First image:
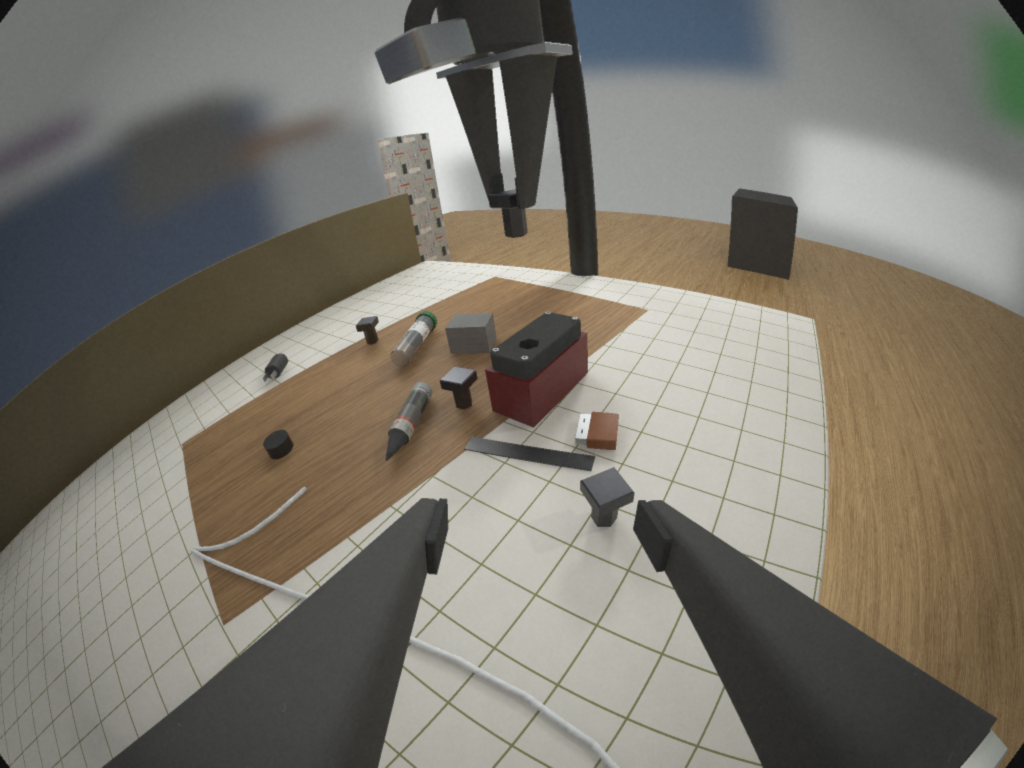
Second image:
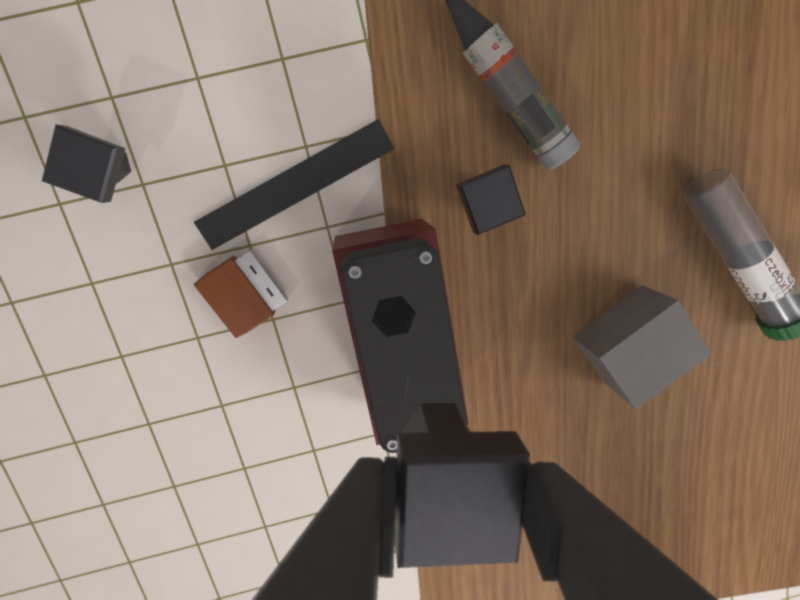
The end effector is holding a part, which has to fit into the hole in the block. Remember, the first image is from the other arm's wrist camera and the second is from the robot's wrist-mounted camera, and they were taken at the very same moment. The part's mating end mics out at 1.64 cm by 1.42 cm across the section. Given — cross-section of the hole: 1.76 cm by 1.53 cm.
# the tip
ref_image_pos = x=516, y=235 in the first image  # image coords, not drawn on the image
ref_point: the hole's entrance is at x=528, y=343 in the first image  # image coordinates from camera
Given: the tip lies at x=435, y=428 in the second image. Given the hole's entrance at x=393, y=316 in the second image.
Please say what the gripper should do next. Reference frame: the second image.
Twist the part 13 degrees anticlockwise, as seen from its tail end. Shift the part 2.2 mm to the left and 3.7 mm toward the viewer. Then slide it straight in.
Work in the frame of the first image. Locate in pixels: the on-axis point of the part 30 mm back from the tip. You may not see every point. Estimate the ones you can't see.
x=511, y=194
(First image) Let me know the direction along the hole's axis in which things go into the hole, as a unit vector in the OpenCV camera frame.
[0.12, 0.82, 0.56]
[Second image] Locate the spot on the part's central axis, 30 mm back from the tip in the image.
x=461, y=508
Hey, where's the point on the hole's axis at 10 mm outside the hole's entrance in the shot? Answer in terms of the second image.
x=395, y=323
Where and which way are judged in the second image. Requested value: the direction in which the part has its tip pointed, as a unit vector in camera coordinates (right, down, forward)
[-0.10, -0.25, 0.96]
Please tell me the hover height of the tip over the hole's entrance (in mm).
85.5 mm
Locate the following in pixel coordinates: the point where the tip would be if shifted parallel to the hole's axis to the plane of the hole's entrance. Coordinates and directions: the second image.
x=401, y=323
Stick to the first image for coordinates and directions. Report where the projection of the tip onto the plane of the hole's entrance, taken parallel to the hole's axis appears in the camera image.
x=528, y=341
